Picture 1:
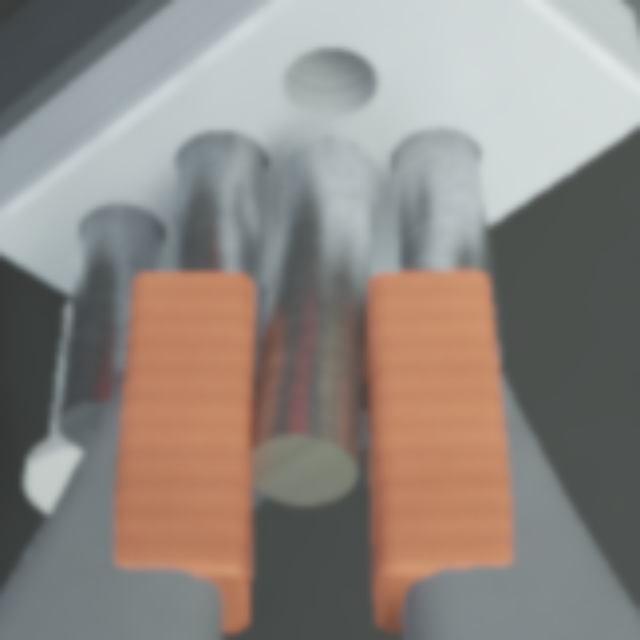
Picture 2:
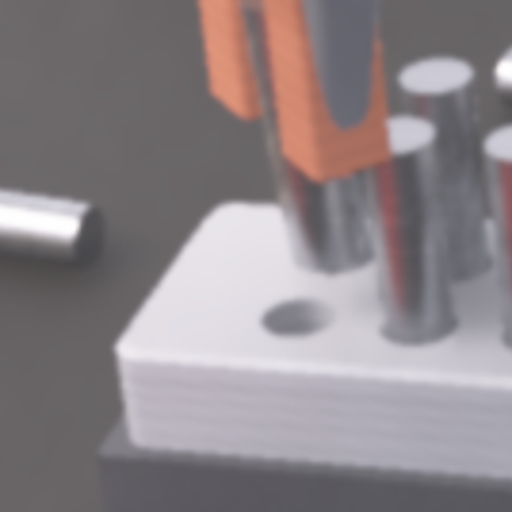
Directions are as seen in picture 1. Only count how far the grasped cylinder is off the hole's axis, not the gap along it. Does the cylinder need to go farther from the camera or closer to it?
Closer to the camera, by 3.9 mm.

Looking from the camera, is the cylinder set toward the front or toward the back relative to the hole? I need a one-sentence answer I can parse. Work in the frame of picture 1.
It is set toward the back.

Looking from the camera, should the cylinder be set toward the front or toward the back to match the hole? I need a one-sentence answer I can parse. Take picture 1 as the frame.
It should be set toward the front.

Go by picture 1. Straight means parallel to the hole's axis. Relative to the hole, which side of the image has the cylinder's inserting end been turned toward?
Right

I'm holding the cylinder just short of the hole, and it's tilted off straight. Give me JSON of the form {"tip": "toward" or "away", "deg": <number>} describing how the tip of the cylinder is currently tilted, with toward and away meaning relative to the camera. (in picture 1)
{"tip": "away", "deg": 6}

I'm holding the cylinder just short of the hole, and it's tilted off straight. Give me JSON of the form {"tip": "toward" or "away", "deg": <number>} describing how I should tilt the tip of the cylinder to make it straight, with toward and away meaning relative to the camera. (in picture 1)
{"tip": "toward", "deg": 6}
